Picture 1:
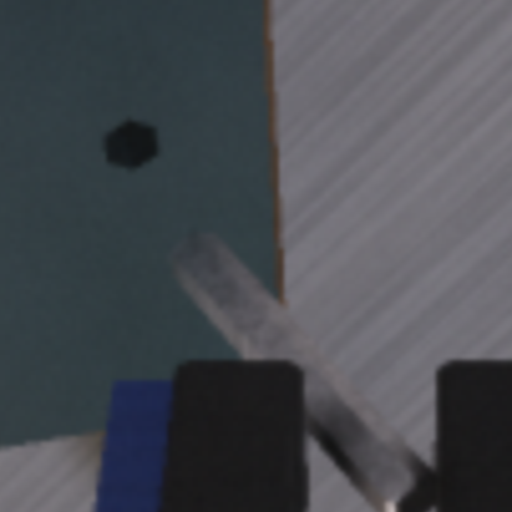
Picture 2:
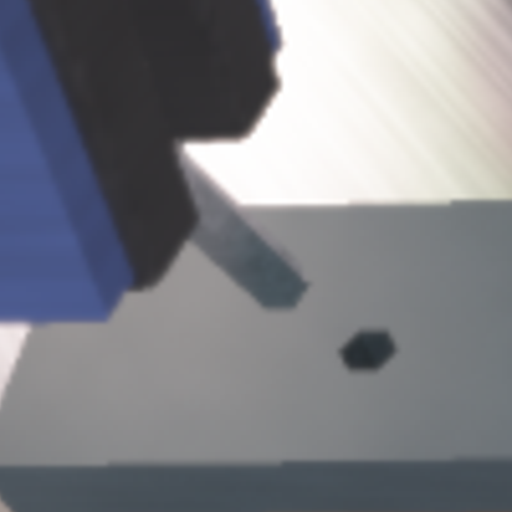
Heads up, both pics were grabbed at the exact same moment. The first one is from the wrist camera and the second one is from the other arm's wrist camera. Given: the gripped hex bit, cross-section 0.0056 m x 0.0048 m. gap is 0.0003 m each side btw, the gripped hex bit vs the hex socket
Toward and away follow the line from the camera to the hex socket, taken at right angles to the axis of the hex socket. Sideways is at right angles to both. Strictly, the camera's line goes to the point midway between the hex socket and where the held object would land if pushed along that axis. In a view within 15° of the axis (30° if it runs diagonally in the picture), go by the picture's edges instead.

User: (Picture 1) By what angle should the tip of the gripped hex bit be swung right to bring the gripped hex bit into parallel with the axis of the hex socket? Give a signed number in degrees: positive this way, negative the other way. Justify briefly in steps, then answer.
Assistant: Tip at (191, 252)
30 mm back along its center line: (366, 448)
If it were straight, that would be at (259, 479)
The difference has a component of 112.3 px right
At about 12.31 px/mm, that's 112.3 / 12.31 = 9.1 mm
Its tail end leans asin(9.1 / 30) = 18° that way, so its tip points left
=> 18

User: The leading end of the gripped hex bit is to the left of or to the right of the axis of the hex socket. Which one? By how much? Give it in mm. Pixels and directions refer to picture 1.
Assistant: 2.7 mm right

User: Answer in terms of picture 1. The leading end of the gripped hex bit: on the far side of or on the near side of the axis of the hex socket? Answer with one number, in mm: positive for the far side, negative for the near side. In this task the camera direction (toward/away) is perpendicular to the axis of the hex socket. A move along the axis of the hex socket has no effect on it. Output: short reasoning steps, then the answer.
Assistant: Picture 1: tip at (191, 252), hex socket at (131, 145)
Picture 2: tip at (283, 287), hex socket at (368, 351)
Let g be the gap along the axis, d the offset away from picture 1's camera, and s the offset to the right in picture 1
s ≈ 2.7 mm
In picture 1 it looks 11.2 mm out along the axis: 0.58 g + 0.81 d - 0.01 s = 11.2
In picture 2 it looks -4.5 mm across the axis (right is positive): -0.92 d - 0.38 s = -4.5
Solving: g = 14.1 mm, d = 3.8 mm
=> 3.8

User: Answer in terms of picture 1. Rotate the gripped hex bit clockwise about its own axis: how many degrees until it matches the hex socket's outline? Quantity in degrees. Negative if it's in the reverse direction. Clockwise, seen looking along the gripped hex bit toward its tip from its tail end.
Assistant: 0
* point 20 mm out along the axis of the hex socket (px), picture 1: (165, 270)
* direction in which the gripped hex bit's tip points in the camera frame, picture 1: [-0.48, -0.51, 0.71]
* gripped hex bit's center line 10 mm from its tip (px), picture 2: (239, 244)
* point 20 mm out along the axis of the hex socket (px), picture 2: (304, 219)
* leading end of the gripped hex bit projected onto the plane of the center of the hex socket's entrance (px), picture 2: (330, 376)
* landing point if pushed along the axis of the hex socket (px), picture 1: (166, 166)
